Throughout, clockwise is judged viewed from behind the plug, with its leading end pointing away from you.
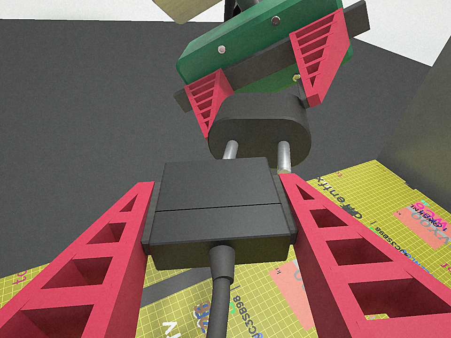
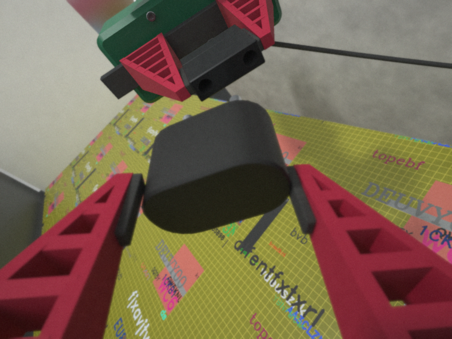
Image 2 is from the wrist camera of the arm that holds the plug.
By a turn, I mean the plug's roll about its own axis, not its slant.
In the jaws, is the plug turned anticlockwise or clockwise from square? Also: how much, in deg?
23° anticlockwise
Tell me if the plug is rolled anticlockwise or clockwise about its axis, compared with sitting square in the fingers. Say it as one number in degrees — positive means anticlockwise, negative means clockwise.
23
